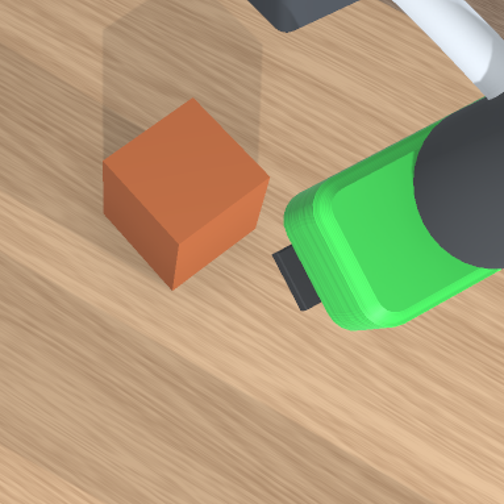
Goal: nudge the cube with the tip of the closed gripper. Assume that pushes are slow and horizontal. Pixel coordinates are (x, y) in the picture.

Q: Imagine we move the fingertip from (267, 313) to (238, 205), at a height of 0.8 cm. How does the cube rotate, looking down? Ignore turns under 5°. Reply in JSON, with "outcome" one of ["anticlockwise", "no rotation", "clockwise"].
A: {"outcome": "anticlockwise"}
